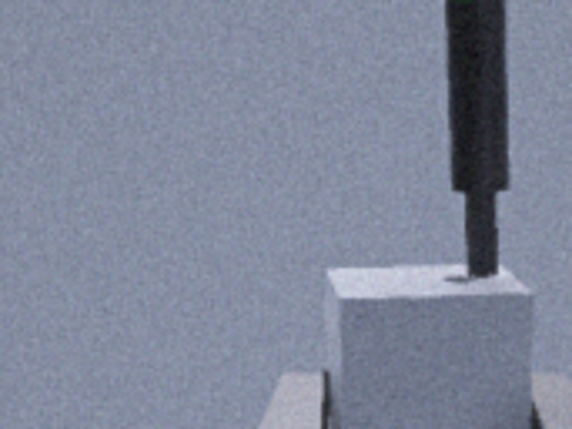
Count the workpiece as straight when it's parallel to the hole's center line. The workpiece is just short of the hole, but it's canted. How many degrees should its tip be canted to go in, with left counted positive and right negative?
+2°
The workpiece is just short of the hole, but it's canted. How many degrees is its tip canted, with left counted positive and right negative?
-2°
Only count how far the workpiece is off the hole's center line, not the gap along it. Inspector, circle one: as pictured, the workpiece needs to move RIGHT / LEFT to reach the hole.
Left
